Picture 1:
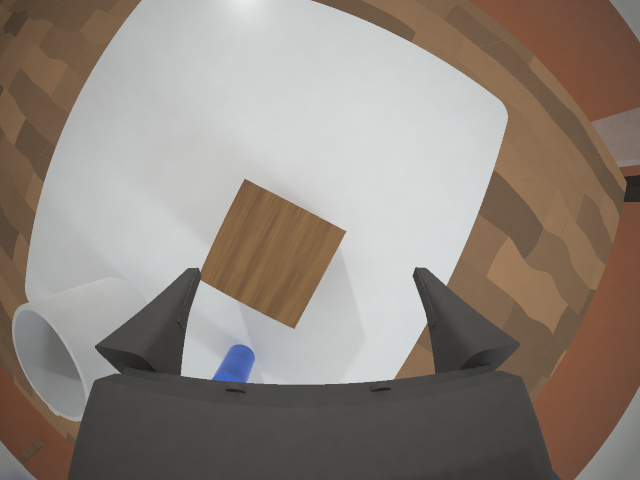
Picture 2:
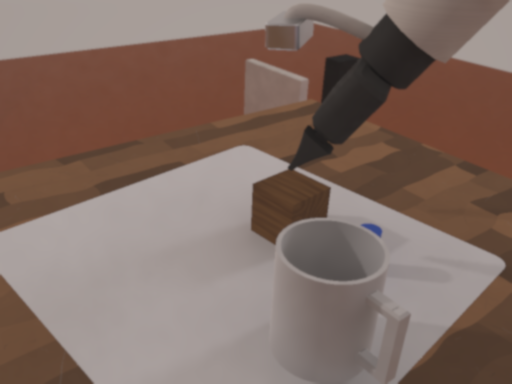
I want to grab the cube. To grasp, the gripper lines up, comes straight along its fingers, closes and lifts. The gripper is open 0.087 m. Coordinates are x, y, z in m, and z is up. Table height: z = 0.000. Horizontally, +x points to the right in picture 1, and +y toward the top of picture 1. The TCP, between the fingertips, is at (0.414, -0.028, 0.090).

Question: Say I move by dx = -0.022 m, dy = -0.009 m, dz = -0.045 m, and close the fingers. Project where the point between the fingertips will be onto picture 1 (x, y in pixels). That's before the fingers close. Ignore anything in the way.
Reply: (267, 274)

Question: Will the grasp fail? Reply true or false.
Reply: false

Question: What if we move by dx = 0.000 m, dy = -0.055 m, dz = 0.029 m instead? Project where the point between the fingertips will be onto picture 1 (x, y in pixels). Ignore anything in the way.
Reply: (309, 436)

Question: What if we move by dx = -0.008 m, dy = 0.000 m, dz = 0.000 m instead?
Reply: (286, 273)
